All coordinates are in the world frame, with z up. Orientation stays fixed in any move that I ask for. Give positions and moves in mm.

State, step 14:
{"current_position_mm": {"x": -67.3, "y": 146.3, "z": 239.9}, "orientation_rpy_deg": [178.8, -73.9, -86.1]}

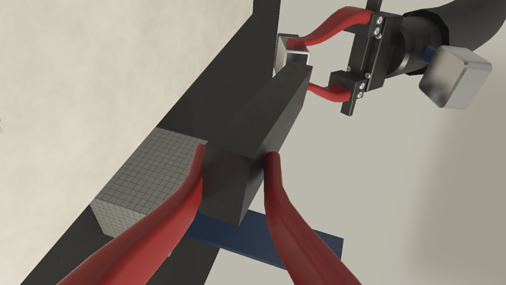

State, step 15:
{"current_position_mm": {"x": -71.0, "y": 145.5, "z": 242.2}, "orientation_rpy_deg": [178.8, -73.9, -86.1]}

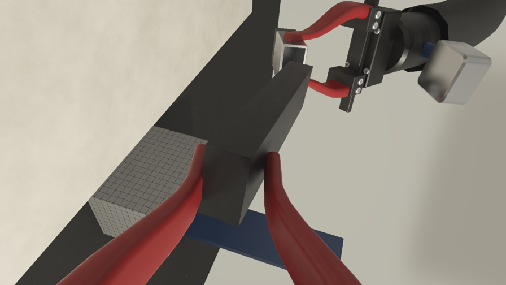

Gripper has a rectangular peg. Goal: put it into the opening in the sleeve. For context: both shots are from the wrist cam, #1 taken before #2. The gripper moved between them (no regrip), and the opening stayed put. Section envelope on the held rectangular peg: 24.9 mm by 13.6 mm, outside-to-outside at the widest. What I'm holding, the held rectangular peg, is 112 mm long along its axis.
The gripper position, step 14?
{"x": -67.3, "y": 146.3, "z": 239.9}
